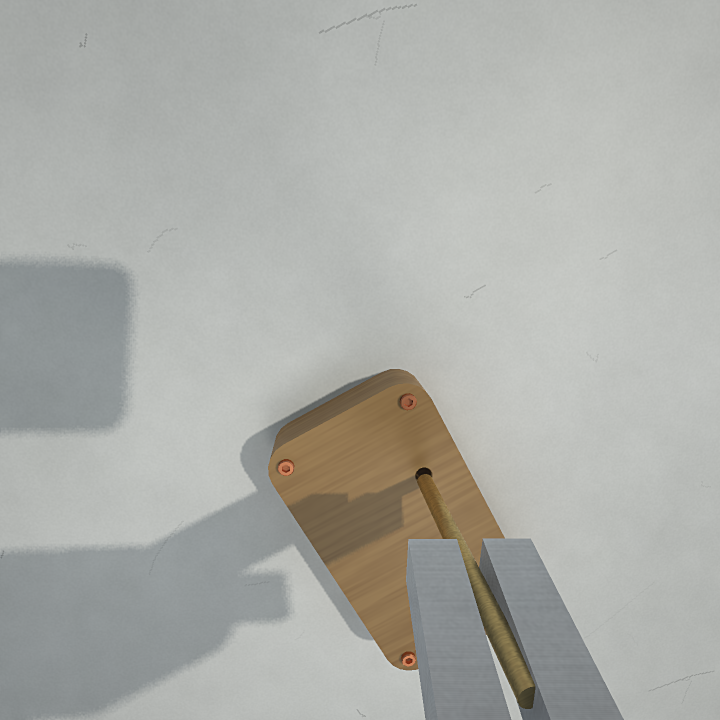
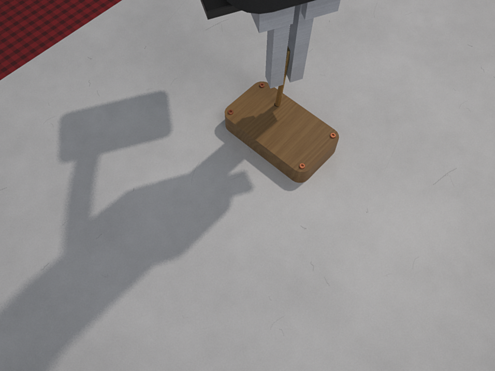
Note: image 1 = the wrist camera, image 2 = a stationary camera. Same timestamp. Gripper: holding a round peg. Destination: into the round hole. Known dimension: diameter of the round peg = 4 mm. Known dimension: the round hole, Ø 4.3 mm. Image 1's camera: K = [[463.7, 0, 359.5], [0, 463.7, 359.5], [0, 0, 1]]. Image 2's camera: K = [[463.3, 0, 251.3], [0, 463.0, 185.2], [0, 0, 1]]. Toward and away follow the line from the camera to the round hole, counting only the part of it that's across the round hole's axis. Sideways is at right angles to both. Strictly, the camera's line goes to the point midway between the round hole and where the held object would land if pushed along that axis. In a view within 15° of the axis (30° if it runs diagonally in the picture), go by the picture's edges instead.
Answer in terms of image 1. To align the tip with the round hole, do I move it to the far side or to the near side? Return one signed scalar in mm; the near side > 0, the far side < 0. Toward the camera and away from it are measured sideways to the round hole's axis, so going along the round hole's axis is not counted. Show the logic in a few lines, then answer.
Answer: Image 1: tip at [424, 481], round hole at [423, 475]
Image 2: tip at [277, 104], round hole at [277, 104]
Let g be the gap along the axis, d the offset away from image 1's camera, and s the offset to the right in image 1
s ≈ -0.4 mm
In image 1 it looks 1.4 mm out along the axis: 0.49 g + 0.87 d = 1.4
In image 2 it looks 0.1 mm out along the axis: 0.62 g - 0.51 d + 0.59 s = 0.1
Solving: g = 1.3 mm, d = 0.9 mm
=> 0.9

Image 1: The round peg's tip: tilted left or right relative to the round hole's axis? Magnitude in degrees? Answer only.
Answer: 1 deg left

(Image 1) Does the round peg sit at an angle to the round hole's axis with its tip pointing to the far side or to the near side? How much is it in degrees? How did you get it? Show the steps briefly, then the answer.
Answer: If it were straight, the round peg would be seen about 30° from end-on
It's seen about 33° from end-on
Its tail end leans 33 - 30 = 3° to the far side, so its tip points to the near side
=> 3 deg to the near side
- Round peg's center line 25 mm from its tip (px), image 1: [455, 543]
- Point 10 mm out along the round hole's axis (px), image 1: [432, 494]
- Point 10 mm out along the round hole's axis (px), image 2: [277, 95]
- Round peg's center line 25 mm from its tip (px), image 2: [281, 82]
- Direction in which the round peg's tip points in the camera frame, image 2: [-0.07, 0.45, 0.89]
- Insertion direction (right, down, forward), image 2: [-0.01, 0.48, 0.88]
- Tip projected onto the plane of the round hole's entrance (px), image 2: [277, 105]
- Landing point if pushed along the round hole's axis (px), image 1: [423, 478]
